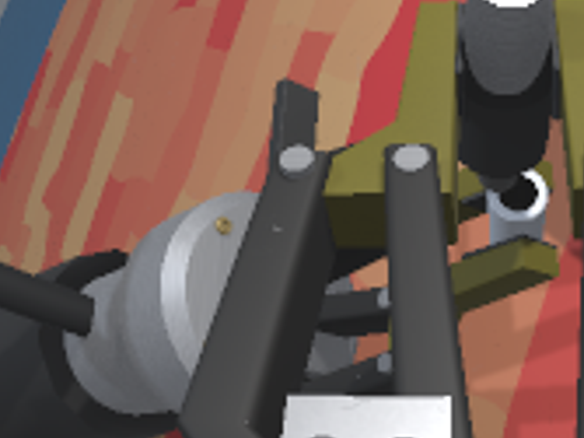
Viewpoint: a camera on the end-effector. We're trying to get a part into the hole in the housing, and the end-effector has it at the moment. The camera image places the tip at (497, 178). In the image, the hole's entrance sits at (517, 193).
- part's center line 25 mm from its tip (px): (501, 116)
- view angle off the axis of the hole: 23°
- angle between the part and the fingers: 73°
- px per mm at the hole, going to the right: 5.1
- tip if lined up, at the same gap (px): (517, 192)
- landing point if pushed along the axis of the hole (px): (497, 179)
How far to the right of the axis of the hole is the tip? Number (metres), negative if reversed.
-0.004
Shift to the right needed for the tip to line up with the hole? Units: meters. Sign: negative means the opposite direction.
0.004
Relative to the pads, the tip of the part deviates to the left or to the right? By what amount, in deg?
left, 3°
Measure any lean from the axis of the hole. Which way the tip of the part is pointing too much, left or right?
It points too much to the left.
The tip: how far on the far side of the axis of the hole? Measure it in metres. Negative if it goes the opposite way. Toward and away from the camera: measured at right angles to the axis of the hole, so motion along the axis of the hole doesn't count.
0.003
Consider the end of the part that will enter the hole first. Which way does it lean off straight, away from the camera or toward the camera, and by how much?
Toward the camera, 3°
